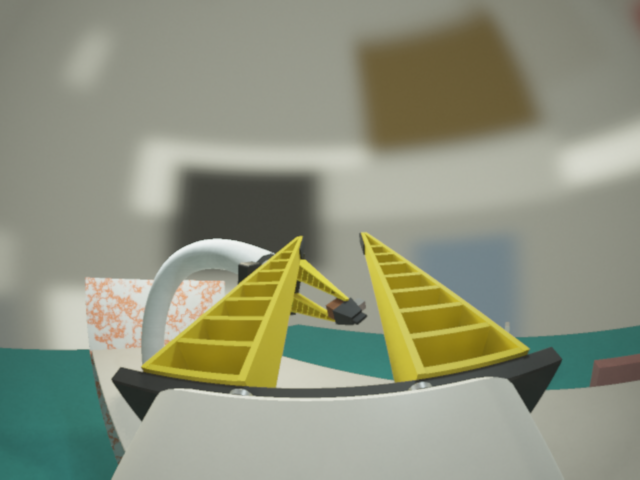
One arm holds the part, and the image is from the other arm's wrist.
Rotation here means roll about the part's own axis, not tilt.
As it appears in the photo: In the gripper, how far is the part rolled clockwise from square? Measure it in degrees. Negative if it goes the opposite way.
-27
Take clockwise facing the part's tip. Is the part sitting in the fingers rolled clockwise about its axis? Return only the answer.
no
